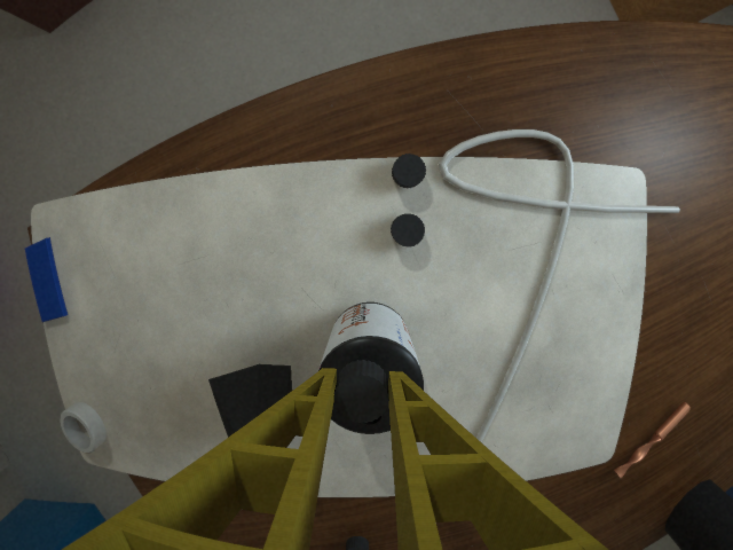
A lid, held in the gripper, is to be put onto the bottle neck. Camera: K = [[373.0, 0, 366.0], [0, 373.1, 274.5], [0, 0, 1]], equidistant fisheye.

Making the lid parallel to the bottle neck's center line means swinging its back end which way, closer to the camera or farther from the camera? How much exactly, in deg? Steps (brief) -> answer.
If it were straight, the lid would be seen about 25° from end-on
It's seen about 26° from end-on
Its back end leans 26 - 25 = 1° farther from the camera, so its leading end points closer to the camera
Answer: Closer, 1°
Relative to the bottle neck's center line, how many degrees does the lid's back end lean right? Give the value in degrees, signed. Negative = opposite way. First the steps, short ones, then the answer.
Leading end at (362, 383)
10 mm back along its center line: (361, 396)
If it were straight, that would be at (361, 396)
The difference has a component of 0.5 px left
At about 3.16 px/mm, that's 0.5 / 3.16 = 0.2 mm
Its back end leans asin(0.2 / 10) = 1° that way, so its leading end points right
Answer: -1
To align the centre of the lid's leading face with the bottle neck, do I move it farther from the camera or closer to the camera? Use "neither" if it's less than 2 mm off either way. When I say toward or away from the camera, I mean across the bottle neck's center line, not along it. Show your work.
Leading end at (362, 383), bottle neck at (369, 414)
Gap along the axis ≈ 1.7 mm
Pushed straight on, it lands at (362, 380)
Its miss has a component of 33.2 px closer to the camera
Scale that way ≈ 2.48 px/mm
Offset = 33.2 / 2.48 = 13.4 mm
Answer: Farther
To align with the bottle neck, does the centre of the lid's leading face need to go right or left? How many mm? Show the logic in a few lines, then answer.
Leading end at (362, 383), bottle neck at (369, 414)
Gap along the axis ≈ 1.7 mm
Pushed straight on, it lands at (362, 380)
Its miss has a component of 7.9 px left
Scale that way ≈ 2.85 px/mm
Offset = 7.9 / 2.85 = 2.8 mm
Answer: Right, 2.8 mm
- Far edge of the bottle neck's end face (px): (369, 426)
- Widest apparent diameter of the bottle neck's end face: 30 px
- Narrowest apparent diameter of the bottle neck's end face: 25 px
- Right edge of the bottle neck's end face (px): (384, 414)
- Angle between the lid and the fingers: 1°
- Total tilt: 1°
